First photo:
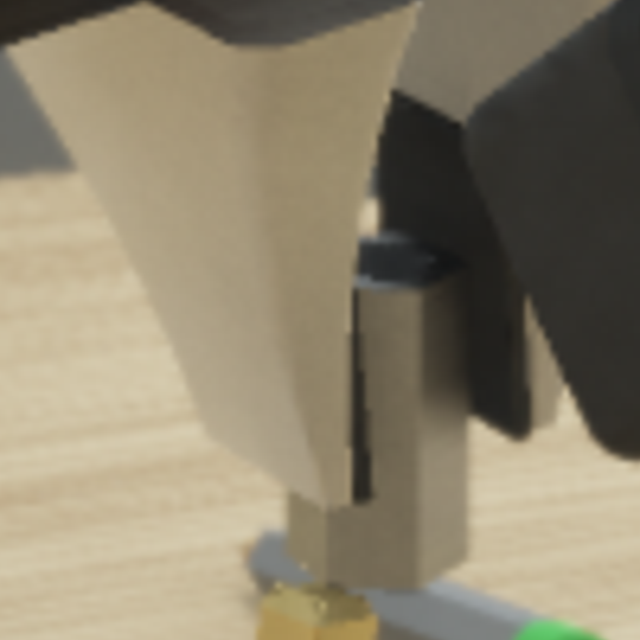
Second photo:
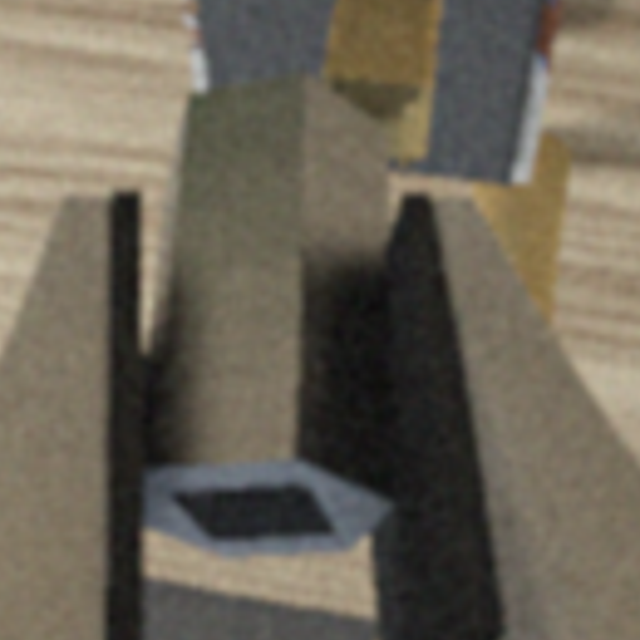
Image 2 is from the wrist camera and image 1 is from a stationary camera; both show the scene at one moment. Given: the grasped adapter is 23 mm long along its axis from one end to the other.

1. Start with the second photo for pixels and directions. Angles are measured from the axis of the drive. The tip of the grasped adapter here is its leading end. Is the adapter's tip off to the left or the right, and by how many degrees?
The left, 8°
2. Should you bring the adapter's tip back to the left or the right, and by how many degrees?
The right, 8°
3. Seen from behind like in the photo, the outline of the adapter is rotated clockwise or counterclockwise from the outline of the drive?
counterclockwise
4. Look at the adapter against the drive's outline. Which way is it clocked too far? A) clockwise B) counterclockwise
B
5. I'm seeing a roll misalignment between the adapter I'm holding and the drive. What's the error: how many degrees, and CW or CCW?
14° CCW
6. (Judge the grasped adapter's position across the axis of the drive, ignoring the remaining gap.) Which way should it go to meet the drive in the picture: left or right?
Right
